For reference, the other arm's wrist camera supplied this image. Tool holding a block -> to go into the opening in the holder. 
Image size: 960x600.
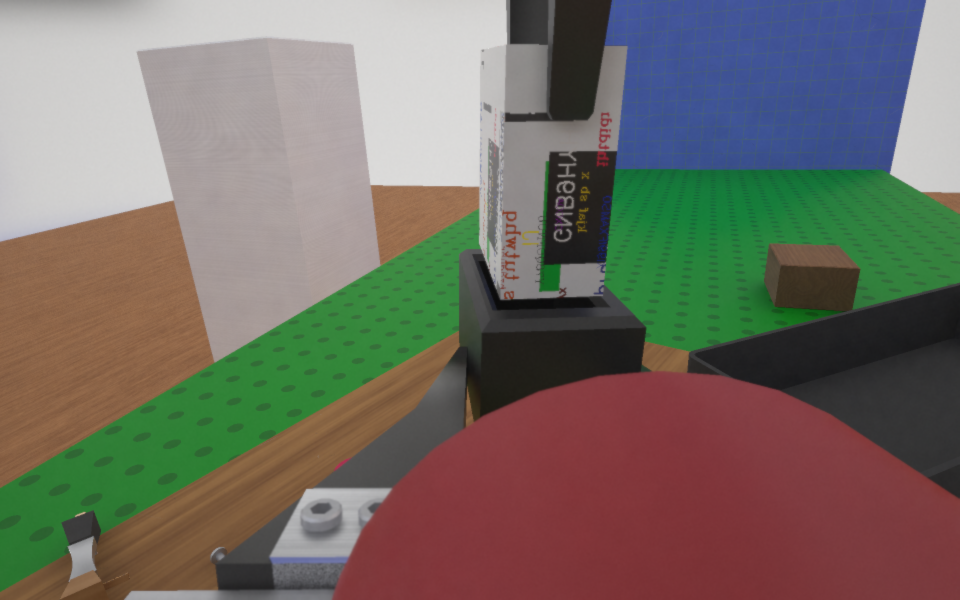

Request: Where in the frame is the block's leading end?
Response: (533,266)
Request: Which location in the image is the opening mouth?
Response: (532,277)
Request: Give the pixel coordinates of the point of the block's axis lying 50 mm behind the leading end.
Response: (541,83)
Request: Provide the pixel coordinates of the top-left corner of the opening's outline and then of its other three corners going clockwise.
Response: (478,255), (556,254), (601,304), (499,307)
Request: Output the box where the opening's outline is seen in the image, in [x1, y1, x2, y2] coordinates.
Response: [478, 254, 601, 307]
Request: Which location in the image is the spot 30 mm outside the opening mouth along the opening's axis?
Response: (537,176)
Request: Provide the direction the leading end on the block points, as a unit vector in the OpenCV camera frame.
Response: [-0.01, 0.92, 0.39]
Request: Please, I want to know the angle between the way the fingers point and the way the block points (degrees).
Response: 5°
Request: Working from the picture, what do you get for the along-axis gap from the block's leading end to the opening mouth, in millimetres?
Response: 4.7 mm
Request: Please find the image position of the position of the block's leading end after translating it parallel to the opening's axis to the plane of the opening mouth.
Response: (532,281)
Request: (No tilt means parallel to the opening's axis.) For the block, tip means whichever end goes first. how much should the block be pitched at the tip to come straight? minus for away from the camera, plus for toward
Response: +2°
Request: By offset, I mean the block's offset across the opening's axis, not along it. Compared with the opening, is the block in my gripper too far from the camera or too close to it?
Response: It's too close to the camera.
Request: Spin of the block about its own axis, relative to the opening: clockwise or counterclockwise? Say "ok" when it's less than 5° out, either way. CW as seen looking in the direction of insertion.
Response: ok
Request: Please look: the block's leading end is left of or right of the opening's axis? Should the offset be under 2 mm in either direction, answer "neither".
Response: neither
